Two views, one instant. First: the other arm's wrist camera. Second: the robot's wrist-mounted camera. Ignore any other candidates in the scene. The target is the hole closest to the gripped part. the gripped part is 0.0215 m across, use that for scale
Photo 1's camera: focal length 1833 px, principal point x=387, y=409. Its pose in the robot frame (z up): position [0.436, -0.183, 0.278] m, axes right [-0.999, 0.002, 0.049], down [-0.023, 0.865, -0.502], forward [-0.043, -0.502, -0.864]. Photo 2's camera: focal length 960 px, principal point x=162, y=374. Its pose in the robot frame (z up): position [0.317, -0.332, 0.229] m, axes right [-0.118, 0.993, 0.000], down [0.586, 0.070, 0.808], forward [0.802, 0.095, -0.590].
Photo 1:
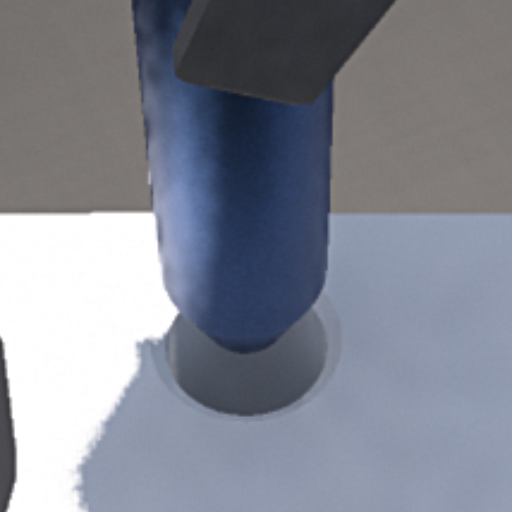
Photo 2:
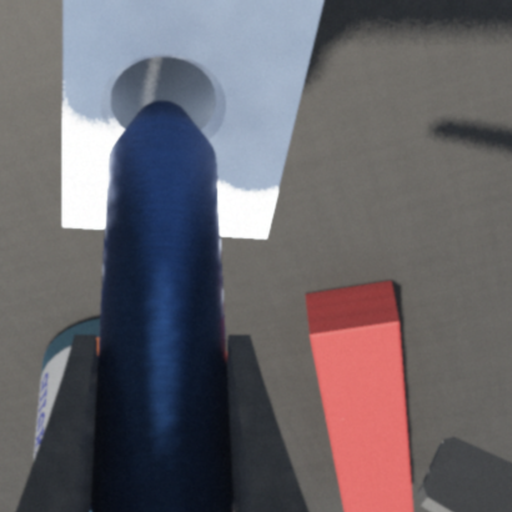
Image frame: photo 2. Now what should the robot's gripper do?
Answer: It's lined up and straight, so guide it straight in.
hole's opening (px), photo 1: x=246, y=338
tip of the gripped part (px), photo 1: x=245, y=319
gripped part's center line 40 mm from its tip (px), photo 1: x=239, y=130
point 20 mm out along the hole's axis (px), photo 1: x=243, y=253
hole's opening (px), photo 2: x=163, y=108
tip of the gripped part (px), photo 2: x=162, y=121
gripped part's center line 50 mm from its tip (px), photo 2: x=162, y=308
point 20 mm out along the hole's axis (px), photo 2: x=163, y=173
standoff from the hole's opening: 4.3 mm
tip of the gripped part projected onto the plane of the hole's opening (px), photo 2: x=162, y=108
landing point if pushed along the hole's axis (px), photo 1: x=245, y=337
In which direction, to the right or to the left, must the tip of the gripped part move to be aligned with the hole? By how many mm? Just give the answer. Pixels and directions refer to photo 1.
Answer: right, 0.1 mm
